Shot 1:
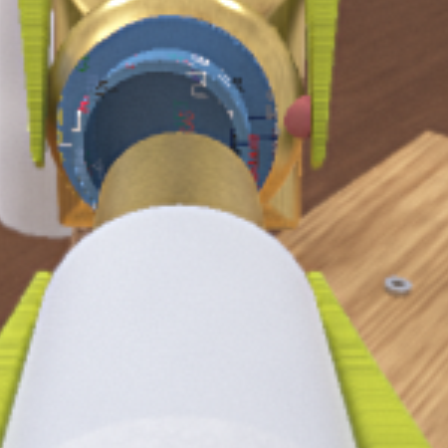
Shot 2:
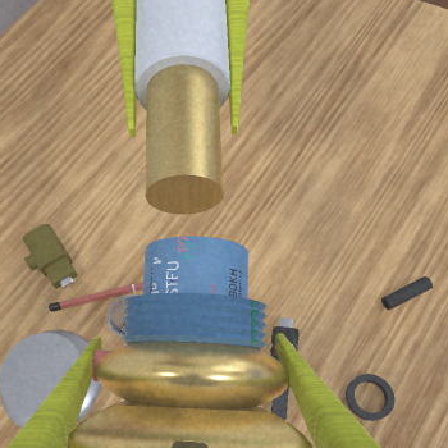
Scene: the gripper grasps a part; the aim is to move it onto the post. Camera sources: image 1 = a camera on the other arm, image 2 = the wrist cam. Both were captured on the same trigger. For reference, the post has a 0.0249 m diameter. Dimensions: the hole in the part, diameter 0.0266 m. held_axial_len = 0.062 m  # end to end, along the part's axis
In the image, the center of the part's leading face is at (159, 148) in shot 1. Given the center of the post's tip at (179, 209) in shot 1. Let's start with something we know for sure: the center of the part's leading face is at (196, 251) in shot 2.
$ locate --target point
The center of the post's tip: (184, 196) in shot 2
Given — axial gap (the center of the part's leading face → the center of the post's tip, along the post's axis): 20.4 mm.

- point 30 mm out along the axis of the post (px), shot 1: (179, 149)
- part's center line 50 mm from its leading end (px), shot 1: (177, 103)
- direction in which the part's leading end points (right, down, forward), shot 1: [-0.06, 0.22, -0.97]
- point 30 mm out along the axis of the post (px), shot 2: (186, 285)
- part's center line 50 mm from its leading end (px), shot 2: (190, 424)
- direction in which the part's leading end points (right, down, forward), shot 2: [0.04, -0.98, 0.18]
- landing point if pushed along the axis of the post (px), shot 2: (195, 190)
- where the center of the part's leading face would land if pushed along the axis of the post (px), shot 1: (157, 189)
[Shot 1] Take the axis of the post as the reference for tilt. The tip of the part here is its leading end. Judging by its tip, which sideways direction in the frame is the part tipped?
Left
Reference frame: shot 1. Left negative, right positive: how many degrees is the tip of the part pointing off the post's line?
-4°
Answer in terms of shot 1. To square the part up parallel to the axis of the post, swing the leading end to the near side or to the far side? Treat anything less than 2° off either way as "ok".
far side
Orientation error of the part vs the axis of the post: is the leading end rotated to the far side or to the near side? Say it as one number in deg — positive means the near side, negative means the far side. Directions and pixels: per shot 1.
7
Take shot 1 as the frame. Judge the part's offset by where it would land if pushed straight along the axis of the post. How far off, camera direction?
3.1 mm too close to the camera.
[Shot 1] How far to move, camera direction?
3.1 mm away from the camera.
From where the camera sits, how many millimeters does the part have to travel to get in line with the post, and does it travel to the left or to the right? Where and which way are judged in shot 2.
3.3 mm, to the left
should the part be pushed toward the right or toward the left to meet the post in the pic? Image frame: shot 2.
toward the left
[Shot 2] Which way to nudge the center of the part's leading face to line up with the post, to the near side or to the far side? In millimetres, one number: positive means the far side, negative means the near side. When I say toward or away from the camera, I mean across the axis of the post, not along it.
3.2
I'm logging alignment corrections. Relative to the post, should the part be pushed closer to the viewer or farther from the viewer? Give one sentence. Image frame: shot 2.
It should be pushed farther from the viewer.
